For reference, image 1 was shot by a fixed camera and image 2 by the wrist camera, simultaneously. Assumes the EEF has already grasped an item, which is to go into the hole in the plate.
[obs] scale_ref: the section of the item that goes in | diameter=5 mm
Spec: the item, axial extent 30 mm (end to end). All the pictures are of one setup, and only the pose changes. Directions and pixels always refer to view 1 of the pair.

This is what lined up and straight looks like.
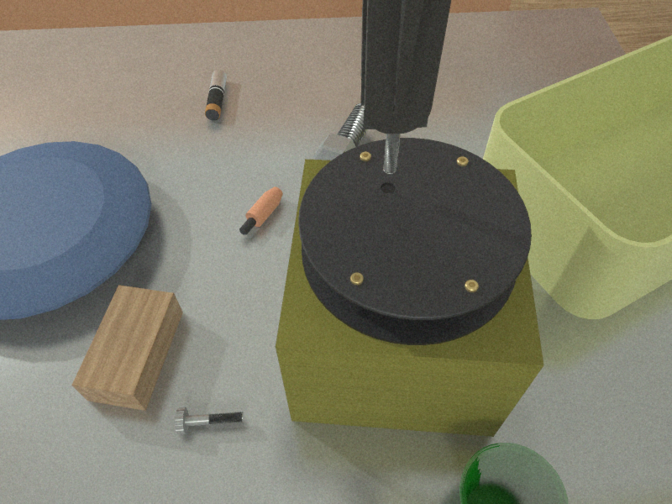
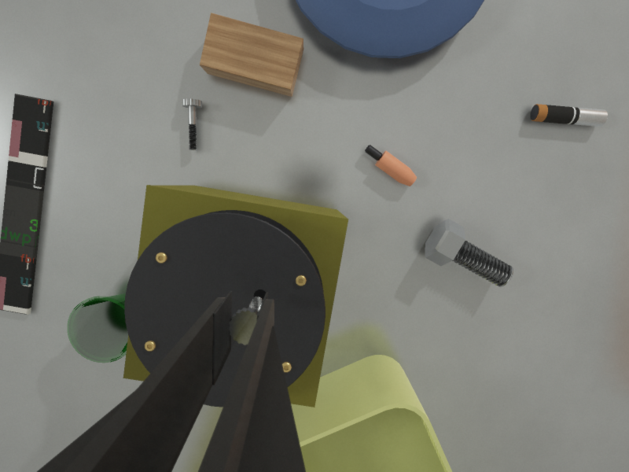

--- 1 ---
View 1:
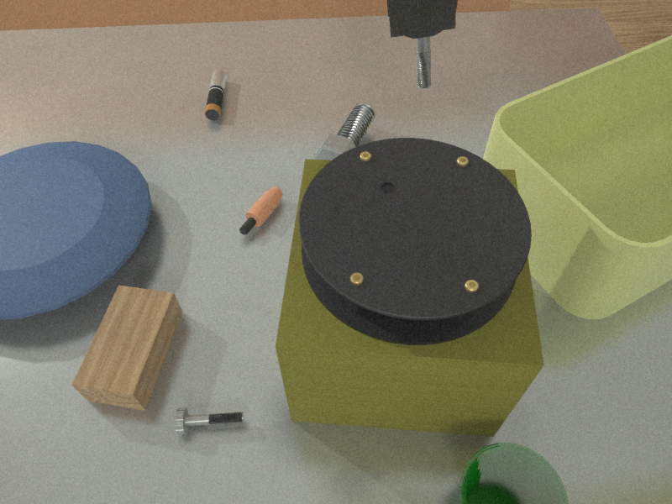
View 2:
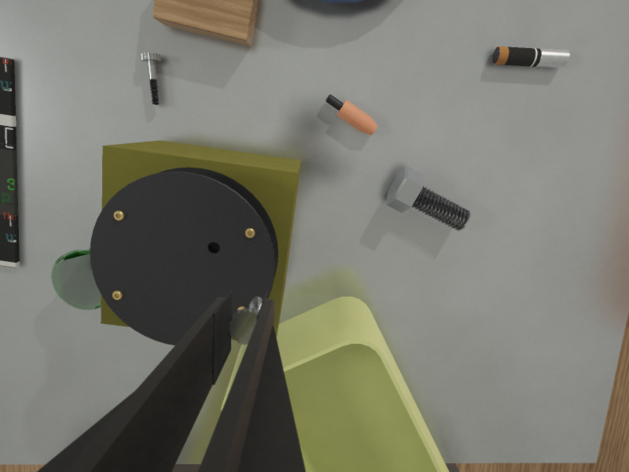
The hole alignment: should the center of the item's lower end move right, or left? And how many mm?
8.9 mm left
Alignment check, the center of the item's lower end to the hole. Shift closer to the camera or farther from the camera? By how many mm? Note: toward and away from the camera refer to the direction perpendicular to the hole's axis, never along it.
26.2 mm closer
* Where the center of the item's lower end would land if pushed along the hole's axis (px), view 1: (415, 144)

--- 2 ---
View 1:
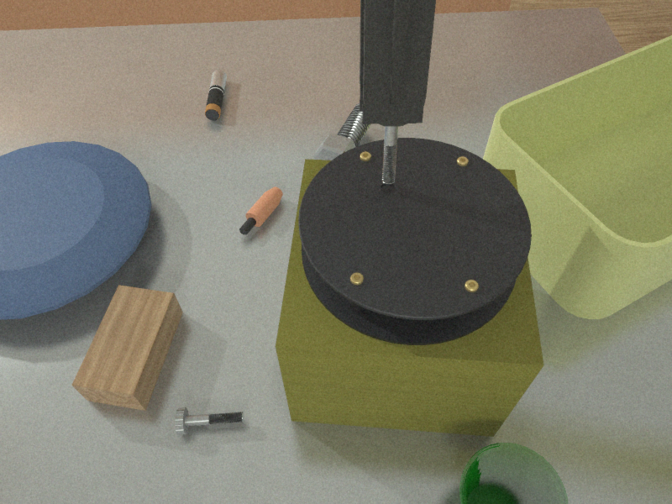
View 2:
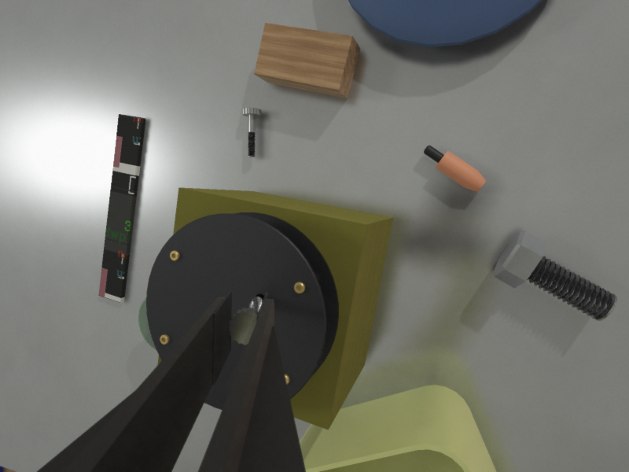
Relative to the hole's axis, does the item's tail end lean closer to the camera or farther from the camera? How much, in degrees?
20° farther
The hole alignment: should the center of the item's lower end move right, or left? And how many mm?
0.1 mm right
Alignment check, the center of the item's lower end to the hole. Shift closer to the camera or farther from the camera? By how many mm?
0.3 mm closer
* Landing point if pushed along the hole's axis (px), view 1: (387, 187)
